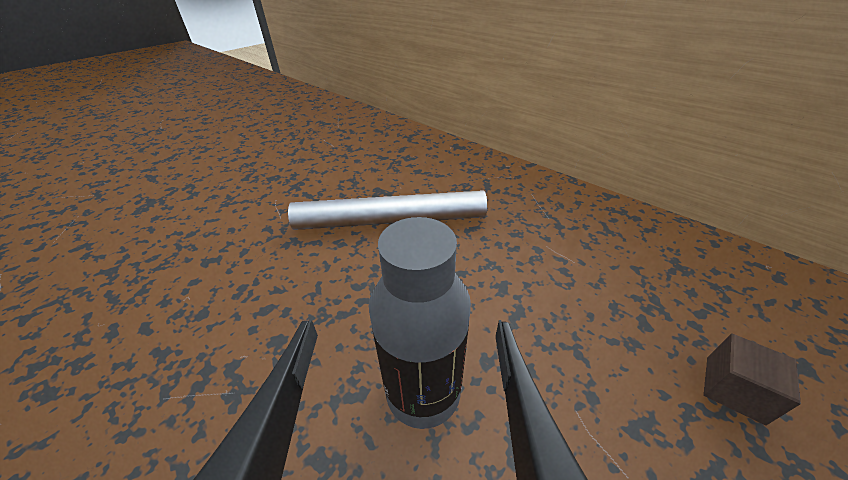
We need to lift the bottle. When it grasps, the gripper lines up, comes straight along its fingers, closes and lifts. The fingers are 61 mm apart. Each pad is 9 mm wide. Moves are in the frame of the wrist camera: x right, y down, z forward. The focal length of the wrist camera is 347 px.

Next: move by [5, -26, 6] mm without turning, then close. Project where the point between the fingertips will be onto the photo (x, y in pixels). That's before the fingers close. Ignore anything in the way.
[419, 250]

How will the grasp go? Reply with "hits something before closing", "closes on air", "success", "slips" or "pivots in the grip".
success
